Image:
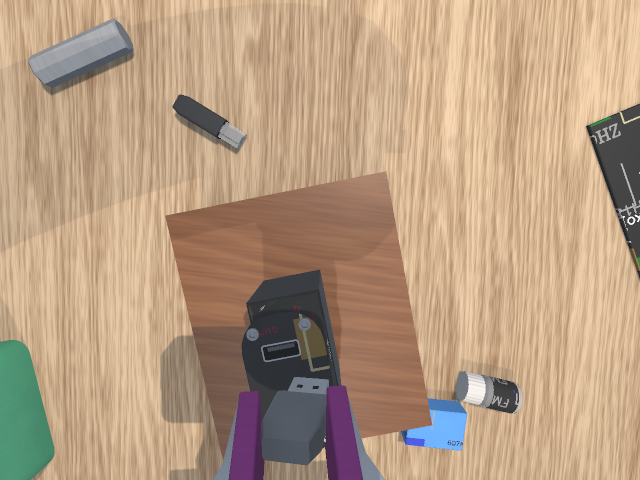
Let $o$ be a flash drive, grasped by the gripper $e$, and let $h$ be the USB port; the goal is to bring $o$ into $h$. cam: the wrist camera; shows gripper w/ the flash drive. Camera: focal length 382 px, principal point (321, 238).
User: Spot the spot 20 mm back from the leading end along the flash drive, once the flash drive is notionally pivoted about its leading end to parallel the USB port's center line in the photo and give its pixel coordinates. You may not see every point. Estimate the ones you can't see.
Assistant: (309, 416)
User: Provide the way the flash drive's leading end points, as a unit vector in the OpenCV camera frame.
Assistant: [0.18, -0.16, 0.97]
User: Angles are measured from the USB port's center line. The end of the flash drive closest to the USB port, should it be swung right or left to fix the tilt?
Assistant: It should be swung left.
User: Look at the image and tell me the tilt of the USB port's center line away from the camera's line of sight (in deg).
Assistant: 23°
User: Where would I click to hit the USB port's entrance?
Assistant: (281, 350)
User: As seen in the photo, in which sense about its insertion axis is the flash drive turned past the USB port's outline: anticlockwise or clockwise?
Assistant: clockwise
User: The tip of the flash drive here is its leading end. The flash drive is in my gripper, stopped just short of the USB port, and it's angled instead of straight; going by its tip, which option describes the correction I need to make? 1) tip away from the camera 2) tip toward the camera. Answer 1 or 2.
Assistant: 1
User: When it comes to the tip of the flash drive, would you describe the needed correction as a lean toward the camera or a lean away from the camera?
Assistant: Away
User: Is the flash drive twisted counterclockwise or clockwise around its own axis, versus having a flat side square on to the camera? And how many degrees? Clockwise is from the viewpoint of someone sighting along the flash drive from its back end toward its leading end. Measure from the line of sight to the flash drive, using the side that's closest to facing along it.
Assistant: counterclockwise, 21°
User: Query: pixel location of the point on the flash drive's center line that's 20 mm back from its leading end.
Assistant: (297, 420)
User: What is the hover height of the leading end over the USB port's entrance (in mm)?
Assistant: 6.2 mm
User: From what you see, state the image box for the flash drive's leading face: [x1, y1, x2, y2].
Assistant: [294, 376, 329, 391]
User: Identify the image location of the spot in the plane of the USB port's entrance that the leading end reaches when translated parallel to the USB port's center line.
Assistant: (312, 375)
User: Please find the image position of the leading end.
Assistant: (311, 383)
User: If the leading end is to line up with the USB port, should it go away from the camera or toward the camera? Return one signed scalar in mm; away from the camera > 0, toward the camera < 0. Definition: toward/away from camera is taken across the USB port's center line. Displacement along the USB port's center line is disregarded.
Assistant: -7.2
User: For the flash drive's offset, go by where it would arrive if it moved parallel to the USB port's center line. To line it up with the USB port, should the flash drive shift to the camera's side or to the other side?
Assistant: the camera's side
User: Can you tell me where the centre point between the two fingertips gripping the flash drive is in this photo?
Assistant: (294, 421)
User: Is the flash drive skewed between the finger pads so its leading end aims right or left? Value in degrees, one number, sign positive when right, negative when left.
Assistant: 16
